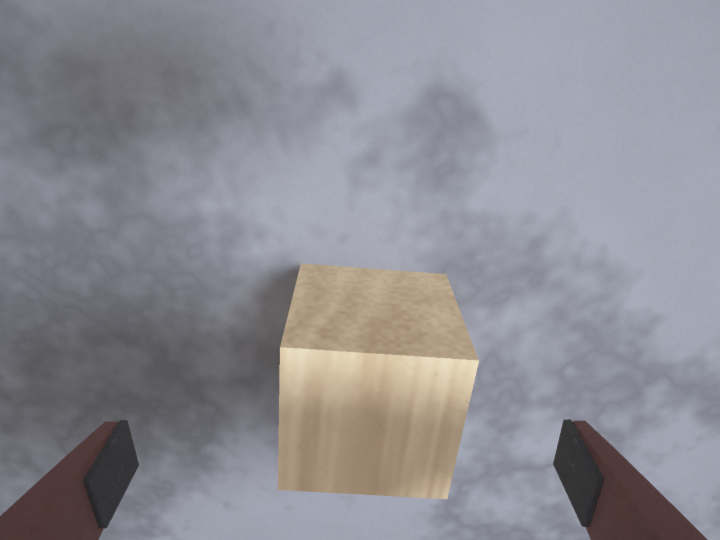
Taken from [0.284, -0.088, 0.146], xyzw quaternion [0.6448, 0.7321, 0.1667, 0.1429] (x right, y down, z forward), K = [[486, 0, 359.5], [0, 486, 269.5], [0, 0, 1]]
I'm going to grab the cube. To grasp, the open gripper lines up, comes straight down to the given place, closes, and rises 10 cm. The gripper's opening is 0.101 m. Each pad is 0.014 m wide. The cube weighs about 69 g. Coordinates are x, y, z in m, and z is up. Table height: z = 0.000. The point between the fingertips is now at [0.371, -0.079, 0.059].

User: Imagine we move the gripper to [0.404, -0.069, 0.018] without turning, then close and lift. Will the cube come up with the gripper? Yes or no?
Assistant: Yes

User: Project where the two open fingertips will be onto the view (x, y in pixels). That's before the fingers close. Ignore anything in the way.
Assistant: [219, 427] and [511, 427]
